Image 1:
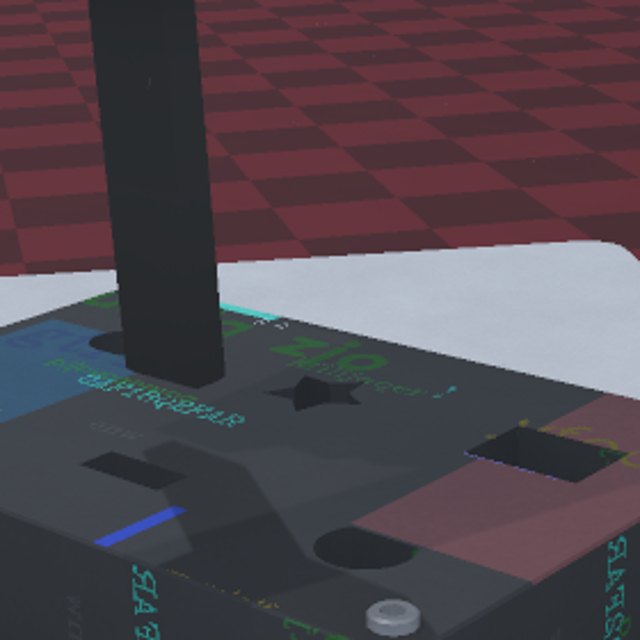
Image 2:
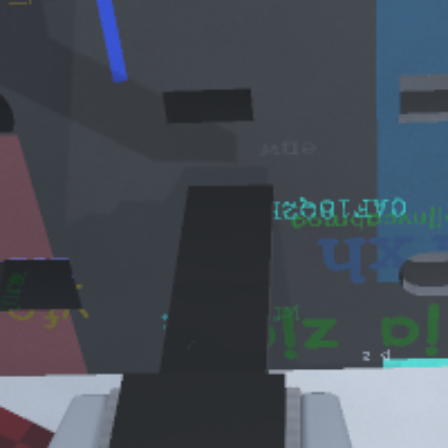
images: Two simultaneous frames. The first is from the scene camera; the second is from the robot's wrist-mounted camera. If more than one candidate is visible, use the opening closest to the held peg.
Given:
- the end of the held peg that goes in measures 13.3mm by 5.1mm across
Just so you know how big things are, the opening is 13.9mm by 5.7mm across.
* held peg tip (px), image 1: (175,376)
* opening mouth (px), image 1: (133,470)
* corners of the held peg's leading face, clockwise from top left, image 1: (133,371), (155,363), (219,380), (196,389)
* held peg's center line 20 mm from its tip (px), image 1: (161,223)
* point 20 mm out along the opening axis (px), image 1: (123,316)
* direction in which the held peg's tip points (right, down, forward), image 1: [0.08, 0.93, 0.37]
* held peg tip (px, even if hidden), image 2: (232,197)
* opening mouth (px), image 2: (208,106)
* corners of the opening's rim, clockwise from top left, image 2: (161,91), (250,88), (253,120), (167,123)
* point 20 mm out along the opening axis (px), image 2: (195,178)
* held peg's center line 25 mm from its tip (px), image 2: (222,296)
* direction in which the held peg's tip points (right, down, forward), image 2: [-0.01, -0.68, 0.74]
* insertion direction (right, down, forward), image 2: [0.02, -0.70, 0.72]
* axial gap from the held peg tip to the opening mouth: 9 mm
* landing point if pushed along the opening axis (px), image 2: (236,167)
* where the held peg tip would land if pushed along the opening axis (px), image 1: (178,438)
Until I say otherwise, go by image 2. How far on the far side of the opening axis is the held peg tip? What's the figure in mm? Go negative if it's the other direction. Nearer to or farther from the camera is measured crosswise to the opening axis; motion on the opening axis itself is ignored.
10
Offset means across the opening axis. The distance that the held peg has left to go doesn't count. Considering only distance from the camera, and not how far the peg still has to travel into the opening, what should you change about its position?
Move it closer to the camera
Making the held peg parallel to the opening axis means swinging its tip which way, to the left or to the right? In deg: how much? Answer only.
right, 1°
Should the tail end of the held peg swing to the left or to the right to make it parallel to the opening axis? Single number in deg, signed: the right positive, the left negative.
-1
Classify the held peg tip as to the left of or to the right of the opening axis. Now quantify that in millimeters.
right, 6 mm
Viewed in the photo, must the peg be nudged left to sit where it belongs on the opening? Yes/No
Yes
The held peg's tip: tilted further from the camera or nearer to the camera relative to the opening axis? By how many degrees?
further, 2°
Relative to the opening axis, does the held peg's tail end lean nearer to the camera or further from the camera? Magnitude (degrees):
nearer, 2°
